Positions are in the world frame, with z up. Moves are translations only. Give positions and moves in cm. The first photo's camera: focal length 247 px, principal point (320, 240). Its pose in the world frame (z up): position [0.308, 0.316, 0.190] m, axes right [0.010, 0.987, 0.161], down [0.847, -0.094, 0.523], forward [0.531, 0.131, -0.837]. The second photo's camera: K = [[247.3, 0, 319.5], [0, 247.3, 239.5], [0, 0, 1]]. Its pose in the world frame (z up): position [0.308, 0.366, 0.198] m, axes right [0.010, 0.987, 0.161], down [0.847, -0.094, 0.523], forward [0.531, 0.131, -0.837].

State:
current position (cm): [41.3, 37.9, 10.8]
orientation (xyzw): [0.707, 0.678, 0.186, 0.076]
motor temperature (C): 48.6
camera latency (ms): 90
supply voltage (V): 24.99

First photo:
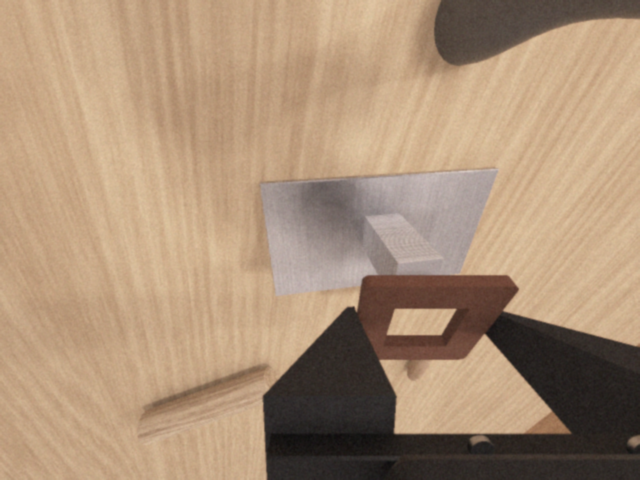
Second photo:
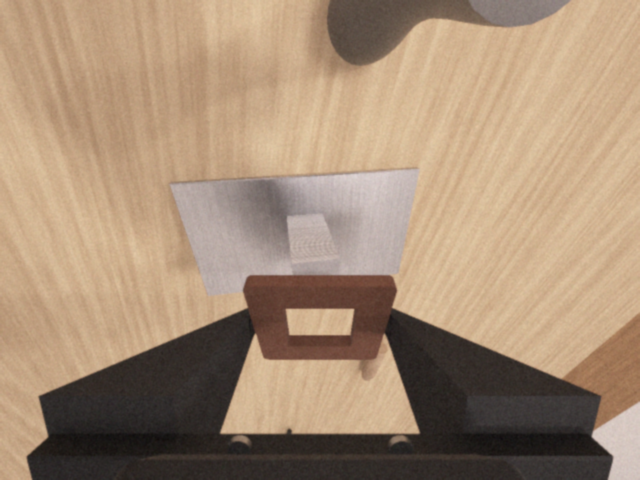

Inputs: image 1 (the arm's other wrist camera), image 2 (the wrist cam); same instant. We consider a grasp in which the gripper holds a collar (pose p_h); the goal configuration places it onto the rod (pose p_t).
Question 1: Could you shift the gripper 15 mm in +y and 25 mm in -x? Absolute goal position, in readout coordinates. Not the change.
[38.8, 39.4, 10.8]
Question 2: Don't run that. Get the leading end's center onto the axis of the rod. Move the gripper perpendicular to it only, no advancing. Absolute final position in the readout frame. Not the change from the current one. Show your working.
Now at [41.3, 37.9, 10.8]
Move by [-1.8, 0.0, 0.0]
x: 41.3 - 1.8 = 39.5
y: 37.9 + 0.0 = 37.9
z: 10.8 + 0.0 = 10.8
=> [39.5, 37.9, 10.8]
